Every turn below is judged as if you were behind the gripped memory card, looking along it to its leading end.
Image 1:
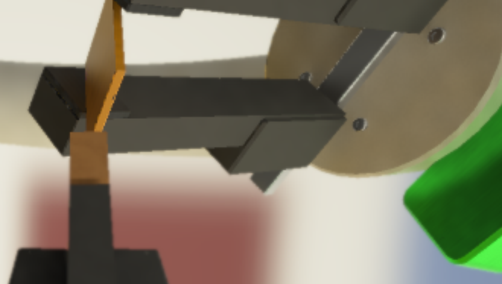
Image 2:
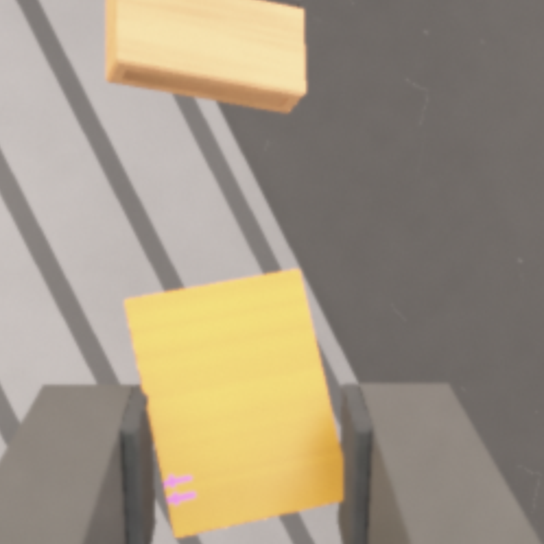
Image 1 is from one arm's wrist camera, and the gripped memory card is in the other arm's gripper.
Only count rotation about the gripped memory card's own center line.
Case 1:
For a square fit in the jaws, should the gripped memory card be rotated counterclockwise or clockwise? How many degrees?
Counterclockwise, 8°
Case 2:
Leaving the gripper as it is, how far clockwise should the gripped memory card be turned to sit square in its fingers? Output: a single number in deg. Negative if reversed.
-8
